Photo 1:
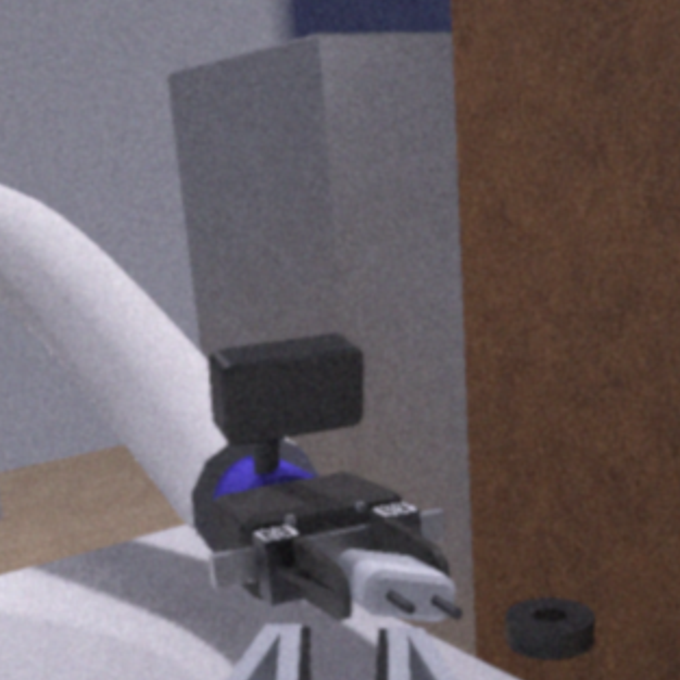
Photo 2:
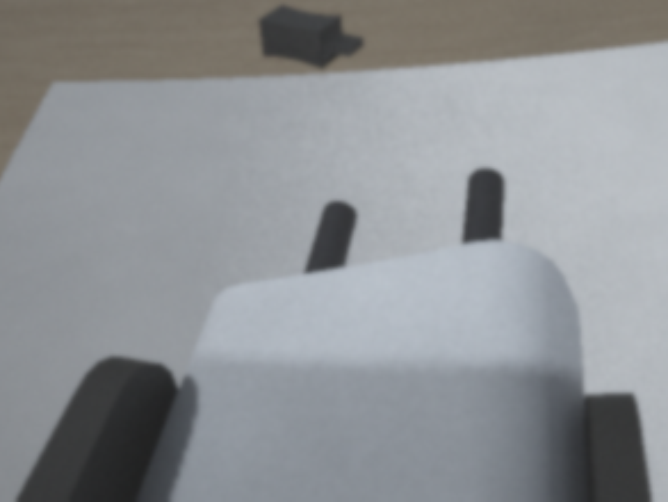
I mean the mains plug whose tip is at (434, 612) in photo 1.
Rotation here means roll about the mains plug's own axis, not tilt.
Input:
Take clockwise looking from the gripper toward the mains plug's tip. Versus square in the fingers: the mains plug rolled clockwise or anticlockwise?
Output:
anticlockwise
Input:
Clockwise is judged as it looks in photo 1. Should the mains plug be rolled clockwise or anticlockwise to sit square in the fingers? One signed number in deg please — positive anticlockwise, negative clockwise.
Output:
18
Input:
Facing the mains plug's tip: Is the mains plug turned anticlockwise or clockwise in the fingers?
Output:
clockwise
